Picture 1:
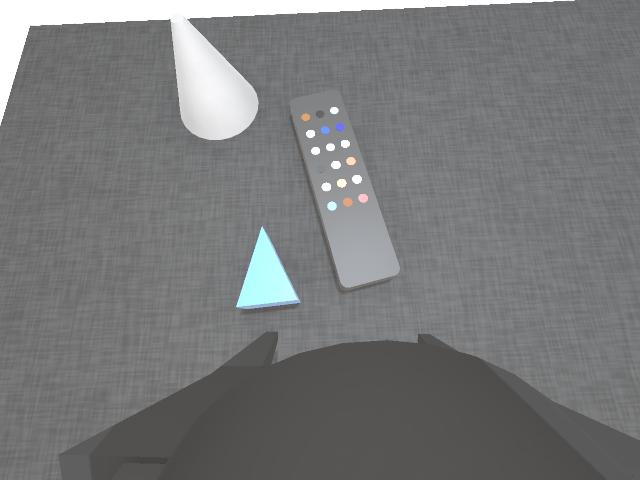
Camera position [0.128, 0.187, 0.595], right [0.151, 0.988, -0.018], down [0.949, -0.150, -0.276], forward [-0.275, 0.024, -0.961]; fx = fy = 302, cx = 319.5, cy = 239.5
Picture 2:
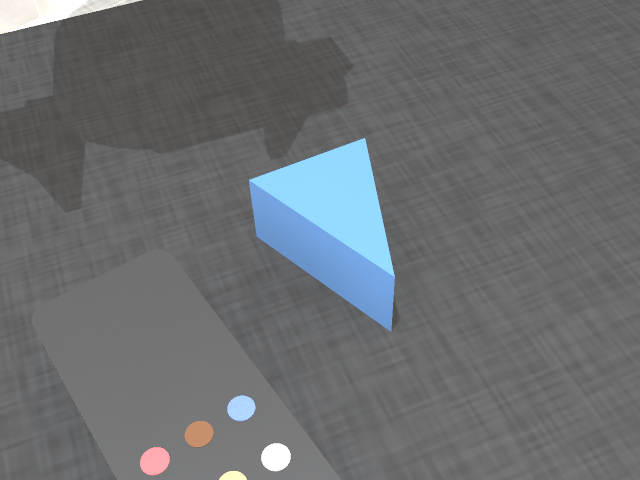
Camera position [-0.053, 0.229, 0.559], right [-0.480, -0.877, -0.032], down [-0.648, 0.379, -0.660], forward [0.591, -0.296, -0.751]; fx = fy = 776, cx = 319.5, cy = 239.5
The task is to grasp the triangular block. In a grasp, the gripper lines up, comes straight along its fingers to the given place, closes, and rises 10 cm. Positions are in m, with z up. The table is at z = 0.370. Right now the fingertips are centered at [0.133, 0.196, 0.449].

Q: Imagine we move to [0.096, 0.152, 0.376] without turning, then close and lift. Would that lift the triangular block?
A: Yes
